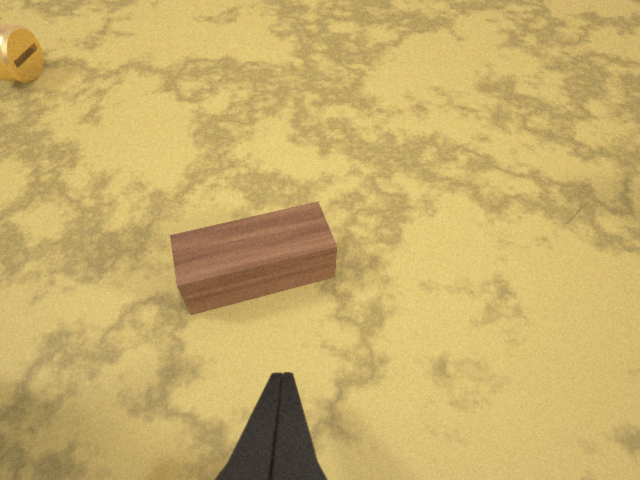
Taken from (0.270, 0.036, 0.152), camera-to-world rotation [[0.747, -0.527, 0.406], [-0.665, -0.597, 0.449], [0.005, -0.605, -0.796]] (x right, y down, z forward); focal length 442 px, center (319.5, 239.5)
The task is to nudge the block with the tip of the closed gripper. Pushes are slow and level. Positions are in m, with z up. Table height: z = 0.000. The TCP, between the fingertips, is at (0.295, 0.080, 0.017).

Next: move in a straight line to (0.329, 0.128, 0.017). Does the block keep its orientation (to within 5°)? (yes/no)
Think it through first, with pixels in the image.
The push goes from (282, 378) to (274, 229).
In the image, it goes mostly up.
The center of mass is at (255, 257). Projected to the push's height, it's at (254, 247).
The push's line passes right of the center of mass.
Pushing up, right of the center of mass, turns it counterclockwise.
Answer: no
